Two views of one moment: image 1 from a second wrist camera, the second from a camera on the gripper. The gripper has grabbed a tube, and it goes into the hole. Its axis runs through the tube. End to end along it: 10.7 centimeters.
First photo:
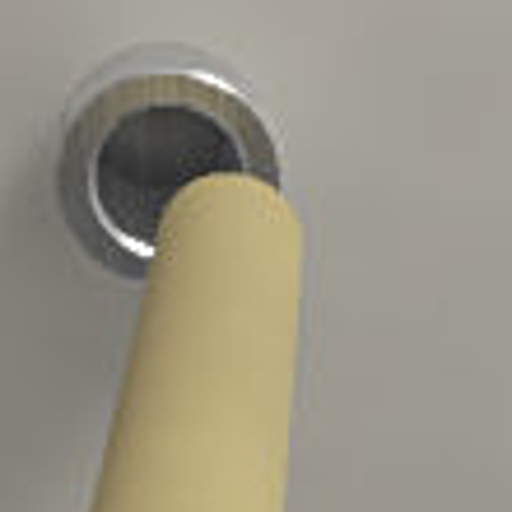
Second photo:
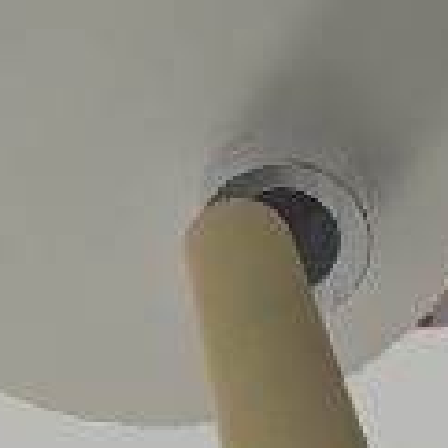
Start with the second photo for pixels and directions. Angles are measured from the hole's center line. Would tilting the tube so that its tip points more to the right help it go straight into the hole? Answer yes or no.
yes

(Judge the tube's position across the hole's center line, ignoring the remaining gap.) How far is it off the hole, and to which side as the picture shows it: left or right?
5.0 mm to the left

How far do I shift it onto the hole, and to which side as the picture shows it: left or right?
5.0 mm to the right

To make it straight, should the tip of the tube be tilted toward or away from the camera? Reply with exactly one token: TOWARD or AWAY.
TOWARD

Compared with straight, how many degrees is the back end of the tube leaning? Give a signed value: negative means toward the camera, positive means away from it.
-3°

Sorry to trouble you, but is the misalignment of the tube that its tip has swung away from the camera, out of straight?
Yes

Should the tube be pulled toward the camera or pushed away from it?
pushed
